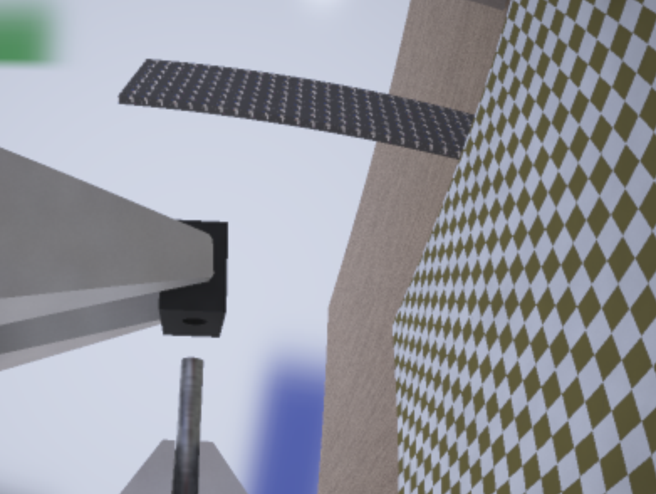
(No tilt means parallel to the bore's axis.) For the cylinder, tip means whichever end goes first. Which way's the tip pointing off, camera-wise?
Away from the camera.
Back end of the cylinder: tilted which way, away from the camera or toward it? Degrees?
Toward the camera, 7.6°
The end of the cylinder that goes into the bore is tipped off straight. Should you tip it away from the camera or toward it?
toward
